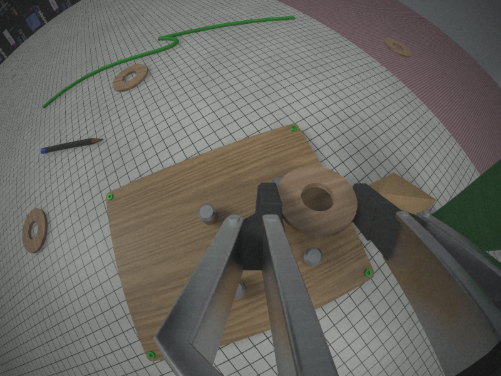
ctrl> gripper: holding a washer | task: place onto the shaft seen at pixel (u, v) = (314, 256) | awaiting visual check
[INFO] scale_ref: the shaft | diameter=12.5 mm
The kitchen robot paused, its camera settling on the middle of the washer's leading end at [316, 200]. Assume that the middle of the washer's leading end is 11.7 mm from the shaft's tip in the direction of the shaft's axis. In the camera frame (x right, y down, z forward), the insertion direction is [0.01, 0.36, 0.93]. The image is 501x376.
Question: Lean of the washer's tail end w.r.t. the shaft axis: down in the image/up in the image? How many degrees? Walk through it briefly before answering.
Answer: Leading end at [316, 200]
10 mm back along its center line: [319, 190]
If it were straight, that would be at [321, 194]
The difference has a component of 4.5 px up in the image
At about 1.64 px/mm, that's 4.5 / 1.64 = 2.7 mm
Its tail end leans asin(2.7 / 10) = 16° that way, so its leading end points down in the image
So: 16° up
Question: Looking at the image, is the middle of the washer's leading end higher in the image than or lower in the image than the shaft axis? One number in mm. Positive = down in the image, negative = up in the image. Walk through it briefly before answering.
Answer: Leading end at [316, 200], shaft at [314, 256]
Gap along the axis ≈ 11.7 mm
Pushed straight on, it lands at [312, 206]
Its miss has a component of 50.0 px up in the image
Scale that way ≈ 1.53 px/mm
Offset = 50.0 / 1.53 = 32.7 mm
So: -32.7
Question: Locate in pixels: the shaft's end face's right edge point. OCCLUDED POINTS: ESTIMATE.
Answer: [321, 255]
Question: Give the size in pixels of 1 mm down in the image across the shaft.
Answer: 1.6
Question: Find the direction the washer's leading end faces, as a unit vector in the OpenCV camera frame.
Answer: [0.04, 0.60, 0.80]
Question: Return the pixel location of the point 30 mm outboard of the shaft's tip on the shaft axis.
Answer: [329, 250]
